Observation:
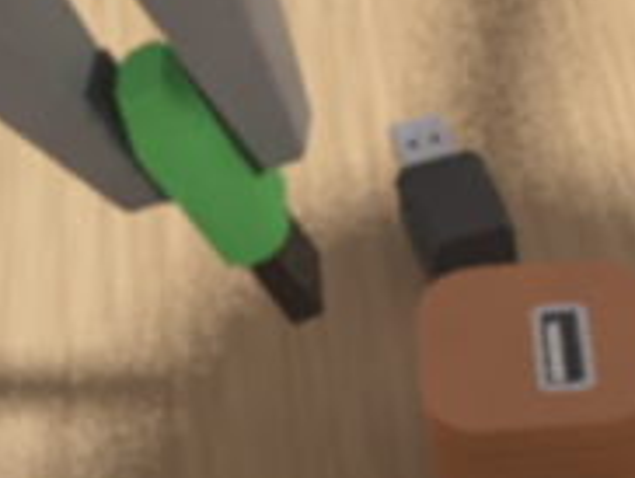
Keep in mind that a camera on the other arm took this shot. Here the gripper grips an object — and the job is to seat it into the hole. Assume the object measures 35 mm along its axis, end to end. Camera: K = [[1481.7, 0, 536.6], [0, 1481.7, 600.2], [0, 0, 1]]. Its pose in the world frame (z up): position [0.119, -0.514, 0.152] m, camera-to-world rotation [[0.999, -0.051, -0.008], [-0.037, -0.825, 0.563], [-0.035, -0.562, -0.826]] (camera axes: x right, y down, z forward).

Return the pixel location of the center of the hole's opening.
(562, 346)
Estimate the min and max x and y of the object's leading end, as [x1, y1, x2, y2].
[291, 251, 325, 328]
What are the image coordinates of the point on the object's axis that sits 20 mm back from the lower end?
(218, 172)
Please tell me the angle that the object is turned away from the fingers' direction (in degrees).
2.3
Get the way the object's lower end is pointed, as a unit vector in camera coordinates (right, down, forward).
[0.40, 0.52, 0.76]
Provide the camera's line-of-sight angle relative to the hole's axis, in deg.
44.0
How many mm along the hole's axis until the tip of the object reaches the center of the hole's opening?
1.1 mm
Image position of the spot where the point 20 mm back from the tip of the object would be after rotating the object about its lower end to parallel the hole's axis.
(279, 161)
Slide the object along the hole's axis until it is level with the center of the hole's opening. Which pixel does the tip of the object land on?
(309, 296)
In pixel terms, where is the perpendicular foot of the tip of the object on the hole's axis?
(562, 340)
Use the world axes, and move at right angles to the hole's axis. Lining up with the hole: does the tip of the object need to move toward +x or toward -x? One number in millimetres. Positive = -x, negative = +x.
-31.5
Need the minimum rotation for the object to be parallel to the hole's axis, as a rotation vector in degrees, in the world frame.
[1, 21, 0]
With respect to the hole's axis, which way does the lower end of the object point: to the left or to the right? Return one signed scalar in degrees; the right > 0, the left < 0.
+21.1
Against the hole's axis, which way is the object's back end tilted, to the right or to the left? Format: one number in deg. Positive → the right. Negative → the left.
-21.1
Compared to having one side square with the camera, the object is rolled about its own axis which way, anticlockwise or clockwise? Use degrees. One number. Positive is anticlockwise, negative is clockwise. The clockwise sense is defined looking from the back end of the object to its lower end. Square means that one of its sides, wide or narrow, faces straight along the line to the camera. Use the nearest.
-22.1
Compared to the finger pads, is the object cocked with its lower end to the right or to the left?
Right
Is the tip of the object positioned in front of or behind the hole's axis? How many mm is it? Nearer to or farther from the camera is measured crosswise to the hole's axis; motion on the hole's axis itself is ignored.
13.9 mm behind
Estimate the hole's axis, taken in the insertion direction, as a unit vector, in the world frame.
[0.00, 0.00, -1.00]
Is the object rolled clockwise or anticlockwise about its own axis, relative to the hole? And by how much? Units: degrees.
3.2° anticlockwise
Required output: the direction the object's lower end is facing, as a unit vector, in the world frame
[0.36, -0.01, -0.93]
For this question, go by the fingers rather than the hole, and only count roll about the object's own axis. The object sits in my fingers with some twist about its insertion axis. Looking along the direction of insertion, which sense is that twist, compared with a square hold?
Counterclockwise
